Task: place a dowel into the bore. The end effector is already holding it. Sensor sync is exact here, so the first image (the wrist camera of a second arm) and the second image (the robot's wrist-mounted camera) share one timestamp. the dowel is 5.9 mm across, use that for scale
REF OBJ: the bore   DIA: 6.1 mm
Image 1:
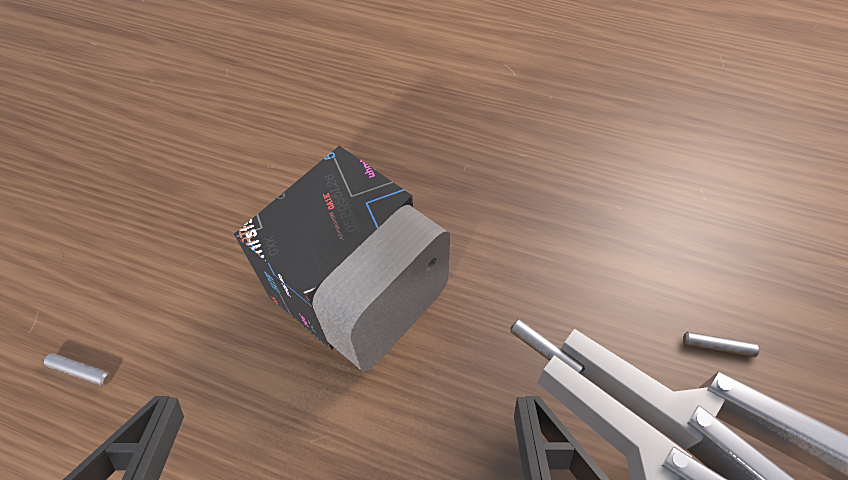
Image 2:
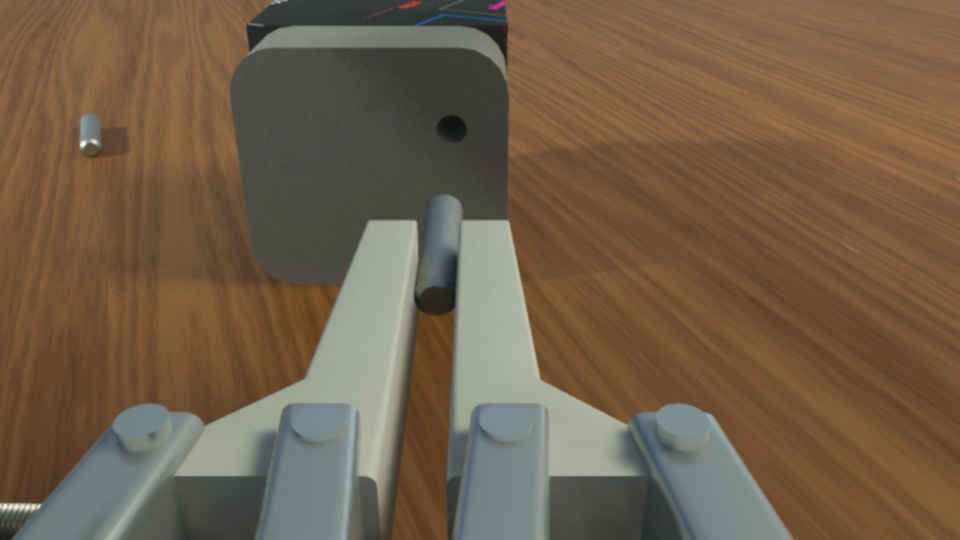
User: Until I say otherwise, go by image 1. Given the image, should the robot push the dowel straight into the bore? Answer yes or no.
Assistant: Yes. It's lined up and straight, so push it straight in.
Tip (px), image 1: (513, 324)
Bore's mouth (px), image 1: (431, 264)
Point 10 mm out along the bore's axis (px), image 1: (451, 279)
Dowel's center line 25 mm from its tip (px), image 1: (572, 367)
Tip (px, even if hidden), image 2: (444, 209)
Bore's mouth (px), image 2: (451, 129)
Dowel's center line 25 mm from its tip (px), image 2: (437, 285)
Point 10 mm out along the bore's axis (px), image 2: (450, 146)
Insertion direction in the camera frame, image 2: [0.00, -0.47, 0.88]
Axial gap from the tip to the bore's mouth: 39 mm
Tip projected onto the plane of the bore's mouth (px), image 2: (451, 130)
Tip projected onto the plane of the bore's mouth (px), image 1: (431, 264)
